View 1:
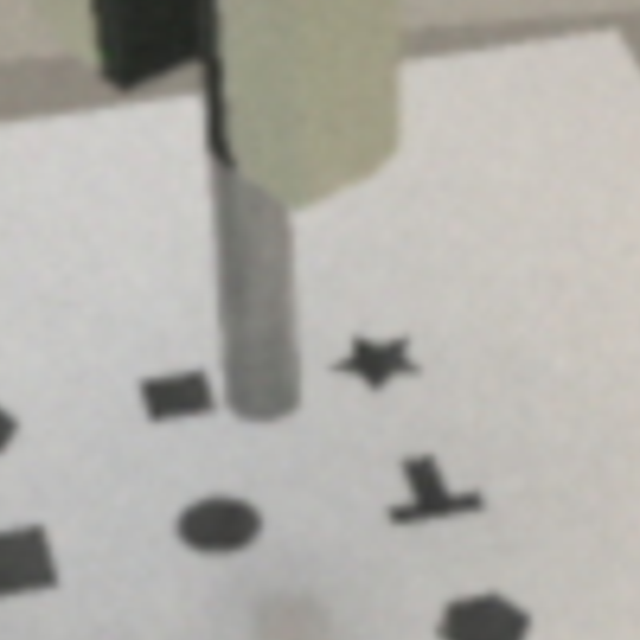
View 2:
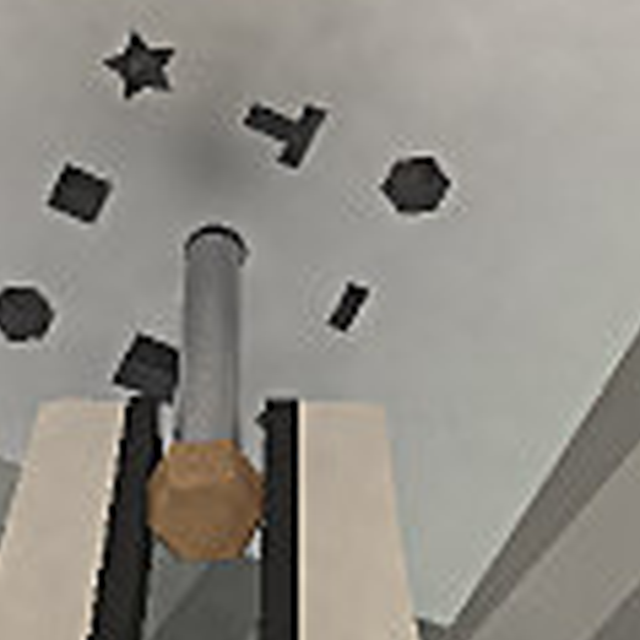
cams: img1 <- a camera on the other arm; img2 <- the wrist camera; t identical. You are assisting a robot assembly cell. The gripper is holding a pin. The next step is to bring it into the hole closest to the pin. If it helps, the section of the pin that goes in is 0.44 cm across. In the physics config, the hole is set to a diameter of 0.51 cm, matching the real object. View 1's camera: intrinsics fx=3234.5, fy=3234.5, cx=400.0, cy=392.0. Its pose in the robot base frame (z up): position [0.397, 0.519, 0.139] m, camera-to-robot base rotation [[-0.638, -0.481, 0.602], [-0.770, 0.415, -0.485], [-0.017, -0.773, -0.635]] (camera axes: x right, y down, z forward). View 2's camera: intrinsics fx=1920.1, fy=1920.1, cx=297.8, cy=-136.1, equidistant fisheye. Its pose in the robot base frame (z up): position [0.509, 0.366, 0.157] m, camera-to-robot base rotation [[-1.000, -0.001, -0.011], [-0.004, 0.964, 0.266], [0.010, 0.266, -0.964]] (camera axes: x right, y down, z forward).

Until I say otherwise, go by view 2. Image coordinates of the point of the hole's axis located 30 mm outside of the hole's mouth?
(202, 447)
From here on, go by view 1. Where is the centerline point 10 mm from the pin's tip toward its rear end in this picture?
(254, 260)
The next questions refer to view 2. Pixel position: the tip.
(214, 257)
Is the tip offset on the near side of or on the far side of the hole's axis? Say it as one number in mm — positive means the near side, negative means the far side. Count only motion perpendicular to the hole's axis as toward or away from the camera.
3.5
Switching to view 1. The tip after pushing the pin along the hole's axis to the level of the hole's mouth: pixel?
(268, 500)
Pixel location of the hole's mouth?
(218, 524)
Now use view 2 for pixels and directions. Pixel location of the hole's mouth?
(215, 252)
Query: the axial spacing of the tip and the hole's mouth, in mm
7.8 mm
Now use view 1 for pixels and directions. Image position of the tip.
(262, 397)
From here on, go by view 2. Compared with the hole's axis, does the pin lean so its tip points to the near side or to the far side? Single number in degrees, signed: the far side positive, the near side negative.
-1
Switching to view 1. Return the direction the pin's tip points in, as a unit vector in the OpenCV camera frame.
[0.02, 0.76, 0.65]
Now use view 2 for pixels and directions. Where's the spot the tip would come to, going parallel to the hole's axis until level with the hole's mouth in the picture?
(217, 214)
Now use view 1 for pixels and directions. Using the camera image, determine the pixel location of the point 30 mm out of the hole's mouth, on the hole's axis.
(188, 97)
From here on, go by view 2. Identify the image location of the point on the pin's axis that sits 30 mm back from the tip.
(206, 472)
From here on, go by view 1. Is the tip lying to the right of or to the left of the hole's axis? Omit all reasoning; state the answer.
right
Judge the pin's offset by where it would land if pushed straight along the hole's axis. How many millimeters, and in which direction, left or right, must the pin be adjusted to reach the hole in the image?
3.0 mm, left
